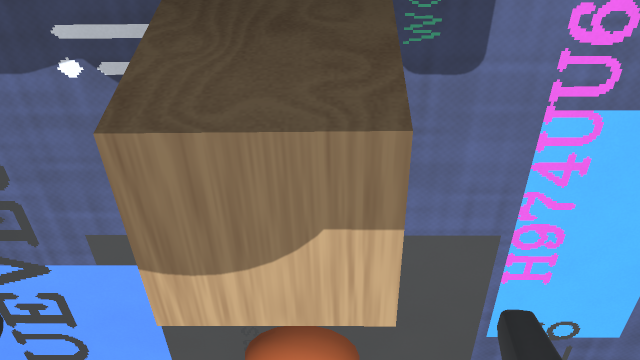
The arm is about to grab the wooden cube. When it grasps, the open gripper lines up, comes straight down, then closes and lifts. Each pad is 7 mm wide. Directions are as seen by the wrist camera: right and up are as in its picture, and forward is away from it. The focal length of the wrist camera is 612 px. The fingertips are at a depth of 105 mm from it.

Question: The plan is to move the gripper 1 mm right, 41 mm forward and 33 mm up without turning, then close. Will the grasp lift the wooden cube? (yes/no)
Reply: yes
